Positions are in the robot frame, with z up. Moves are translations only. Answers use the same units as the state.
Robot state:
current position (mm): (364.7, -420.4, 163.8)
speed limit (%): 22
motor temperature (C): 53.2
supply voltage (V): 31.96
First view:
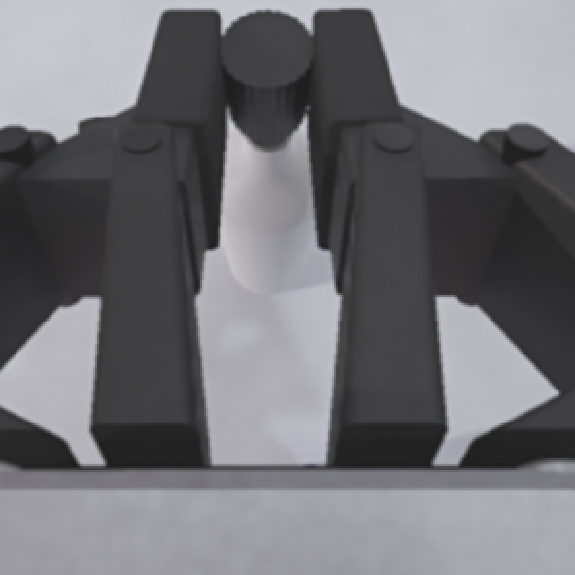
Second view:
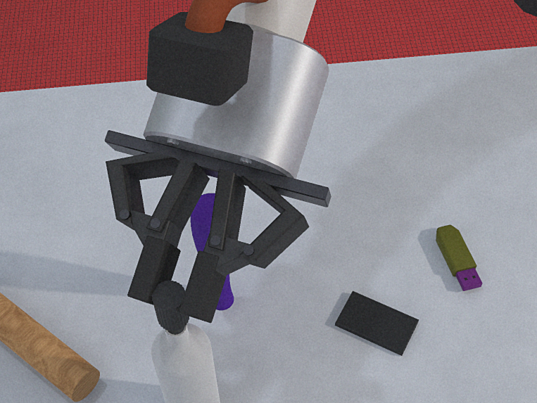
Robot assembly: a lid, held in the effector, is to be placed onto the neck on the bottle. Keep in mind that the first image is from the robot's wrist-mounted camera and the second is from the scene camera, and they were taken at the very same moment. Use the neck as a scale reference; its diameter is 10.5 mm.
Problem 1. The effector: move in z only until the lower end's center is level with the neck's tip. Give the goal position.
(364.7, -420.4, 154.3)

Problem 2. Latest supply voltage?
31.96 V

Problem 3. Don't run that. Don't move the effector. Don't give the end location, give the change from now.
(0.0, 0.0, 0.0)
